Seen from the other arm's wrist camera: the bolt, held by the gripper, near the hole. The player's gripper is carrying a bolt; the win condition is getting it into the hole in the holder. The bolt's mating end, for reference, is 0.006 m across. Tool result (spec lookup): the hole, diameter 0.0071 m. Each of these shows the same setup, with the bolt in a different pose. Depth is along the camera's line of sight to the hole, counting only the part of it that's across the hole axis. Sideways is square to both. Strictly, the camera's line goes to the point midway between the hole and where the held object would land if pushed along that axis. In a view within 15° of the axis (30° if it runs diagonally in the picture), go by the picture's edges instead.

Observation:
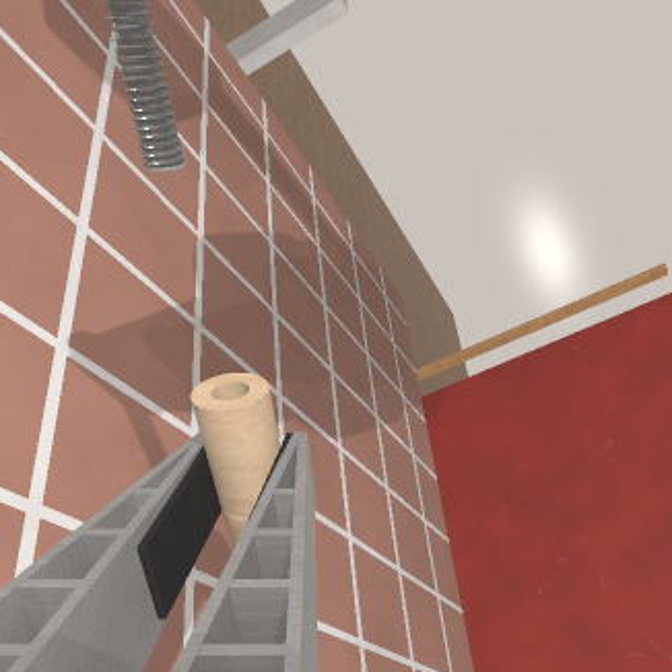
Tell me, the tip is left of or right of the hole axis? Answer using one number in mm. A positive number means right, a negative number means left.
-1.7

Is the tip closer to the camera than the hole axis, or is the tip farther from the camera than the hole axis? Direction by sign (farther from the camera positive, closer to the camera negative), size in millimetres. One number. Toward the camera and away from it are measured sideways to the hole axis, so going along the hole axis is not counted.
-4.1

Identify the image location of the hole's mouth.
[230, 390]

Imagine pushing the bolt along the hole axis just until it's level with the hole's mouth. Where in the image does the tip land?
[223, 402]

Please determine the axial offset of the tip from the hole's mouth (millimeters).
39.6 mm

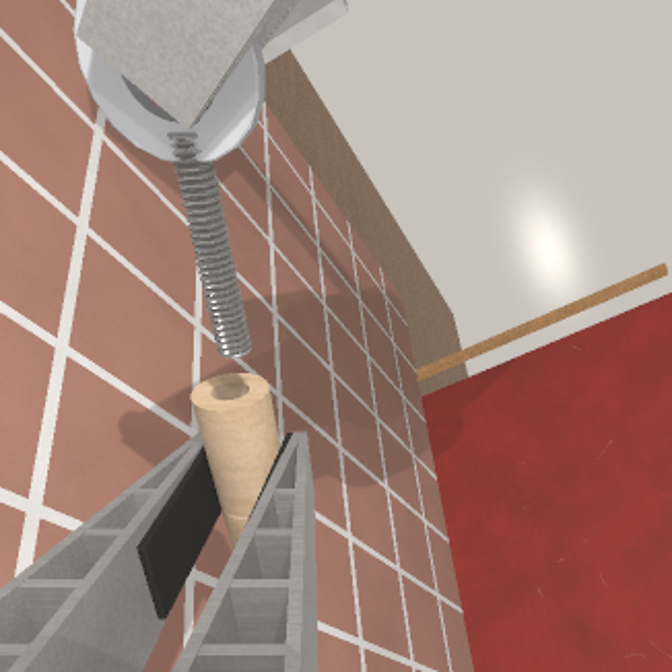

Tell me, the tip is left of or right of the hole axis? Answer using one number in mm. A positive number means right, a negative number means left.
2.4

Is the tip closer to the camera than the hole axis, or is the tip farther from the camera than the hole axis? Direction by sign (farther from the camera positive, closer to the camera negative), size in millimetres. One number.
-5.0

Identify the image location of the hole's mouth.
[230, 390]

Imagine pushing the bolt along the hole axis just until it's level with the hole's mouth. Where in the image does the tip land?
[246, 401]

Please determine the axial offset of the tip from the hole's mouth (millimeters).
10.1 mm

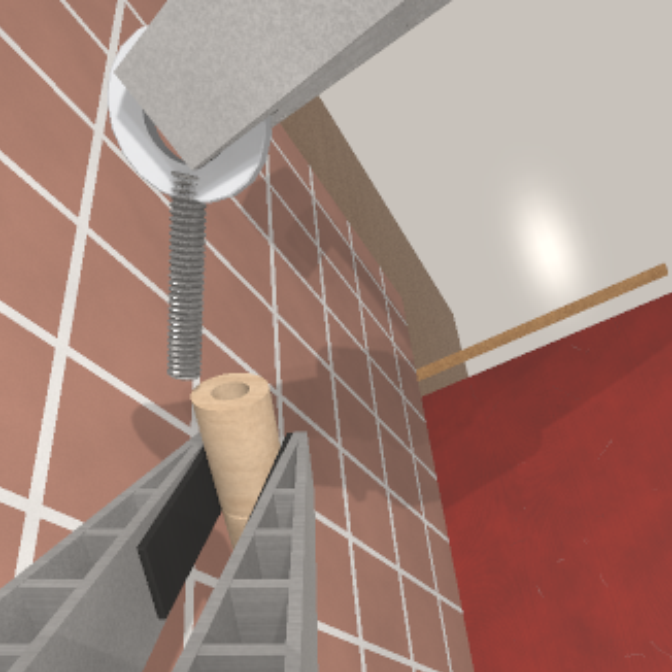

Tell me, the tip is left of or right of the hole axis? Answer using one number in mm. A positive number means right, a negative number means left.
-7.3

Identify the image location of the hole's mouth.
[230, 390]

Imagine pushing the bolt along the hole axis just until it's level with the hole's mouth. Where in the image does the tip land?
[189, 393]

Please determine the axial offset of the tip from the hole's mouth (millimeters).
4.0 mm

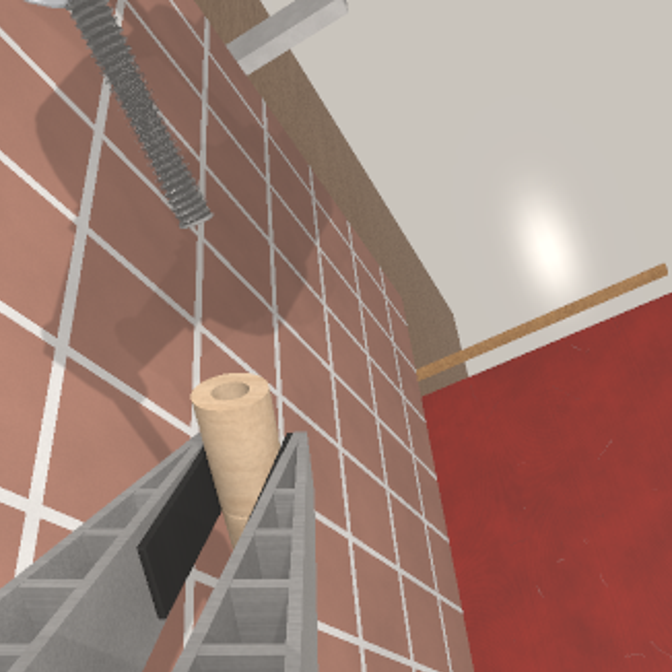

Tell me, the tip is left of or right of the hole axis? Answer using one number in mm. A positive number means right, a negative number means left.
1.0

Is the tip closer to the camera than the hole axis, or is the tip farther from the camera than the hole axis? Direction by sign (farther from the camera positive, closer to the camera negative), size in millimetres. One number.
1.9

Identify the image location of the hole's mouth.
[230, 390]

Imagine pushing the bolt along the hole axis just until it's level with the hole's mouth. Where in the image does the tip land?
[234, 385]

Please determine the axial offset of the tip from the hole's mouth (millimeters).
30.1 mm

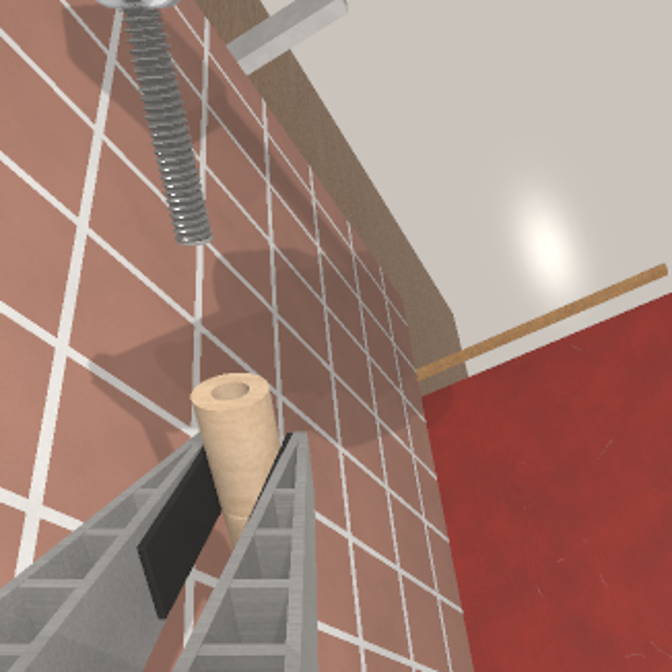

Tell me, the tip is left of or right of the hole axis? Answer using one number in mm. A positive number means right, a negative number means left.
0.0

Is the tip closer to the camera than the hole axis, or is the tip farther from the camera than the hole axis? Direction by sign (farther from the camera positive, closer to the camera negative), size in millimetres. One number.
0.0

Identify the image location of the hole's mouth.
[230, 390]

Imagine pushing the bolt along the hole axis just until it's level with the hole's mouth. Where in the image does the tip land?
[230, 390]

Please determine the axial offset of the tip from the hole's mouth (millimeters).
27.9 mm

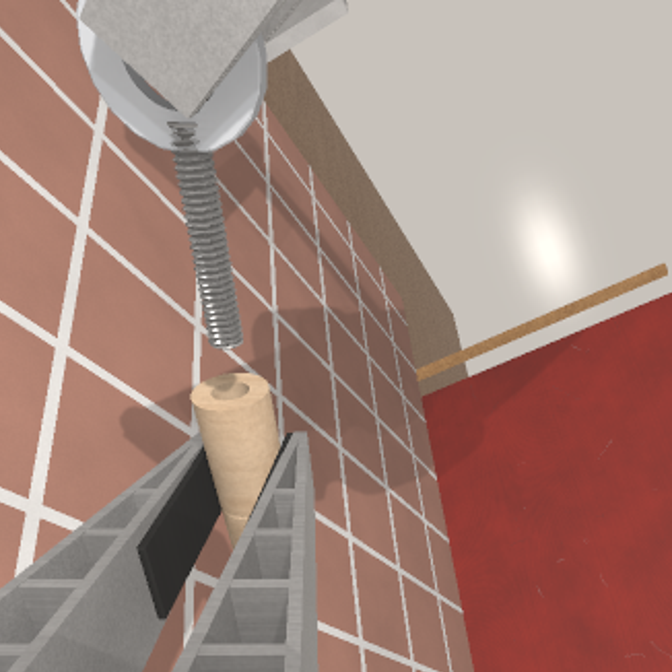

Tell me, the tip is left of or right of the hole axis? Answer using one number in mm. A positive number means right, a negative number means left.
1.3

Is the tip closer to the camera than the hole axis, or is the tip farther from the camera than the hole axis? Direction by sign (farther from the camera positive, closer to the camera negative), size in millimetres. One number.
-3.8

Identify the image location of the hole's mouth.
[230, 390]

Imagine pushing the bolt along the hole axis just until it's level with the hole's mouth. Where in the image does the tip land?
[239, 399]

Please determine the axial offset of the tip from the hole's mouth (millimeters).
11.3 mm

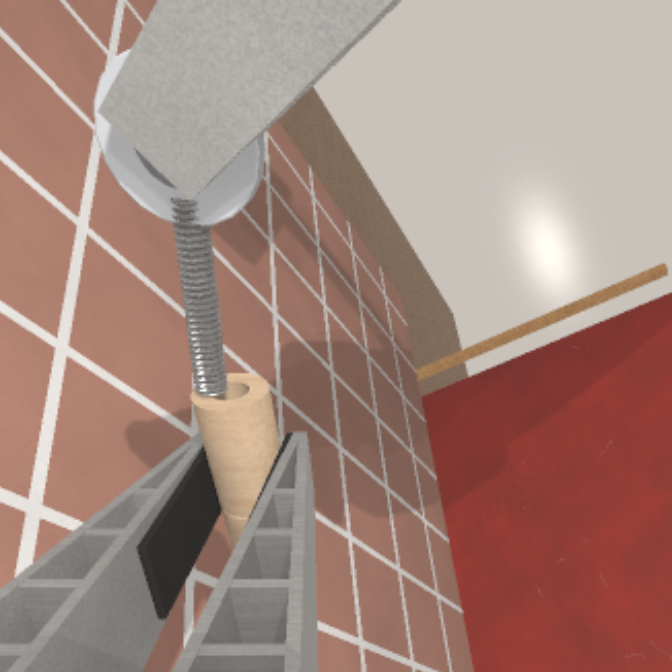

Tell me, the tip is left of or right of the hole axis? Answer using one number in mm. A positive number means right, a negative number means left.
-3.2

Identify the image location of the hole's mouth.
[230, 390]

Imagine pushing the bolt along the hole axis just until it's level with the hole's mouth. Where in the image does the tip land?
[212, 391]

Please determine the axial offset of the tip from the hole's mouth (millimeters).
0.4 mm

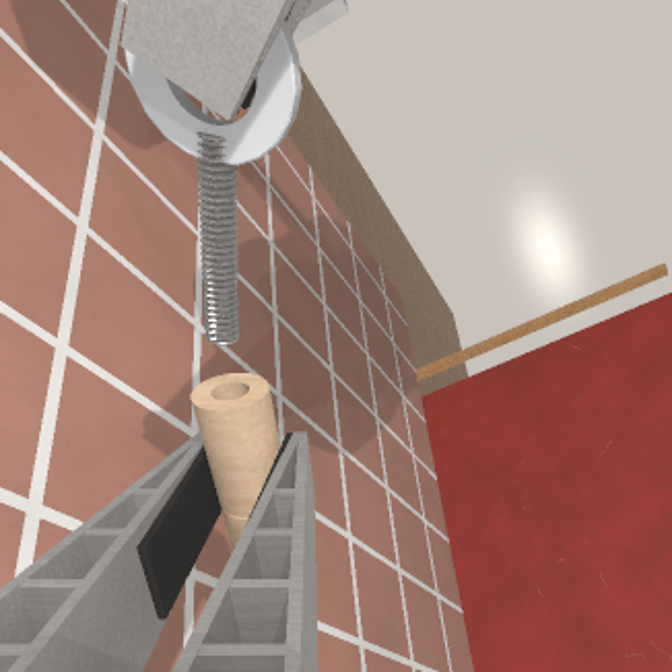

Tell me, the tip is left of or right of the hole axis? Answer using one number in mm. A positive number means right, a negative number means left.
0.7

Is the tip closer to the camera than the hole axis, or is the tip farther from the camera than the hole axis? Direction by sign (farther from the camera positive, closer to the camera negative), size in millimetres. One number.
2.2

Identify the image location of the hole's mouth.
[230, 390]

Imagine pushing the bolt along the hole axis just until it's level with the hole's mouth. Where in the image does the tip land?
[232, 384]

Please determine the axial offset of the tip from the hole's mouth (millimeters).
9.7 mm
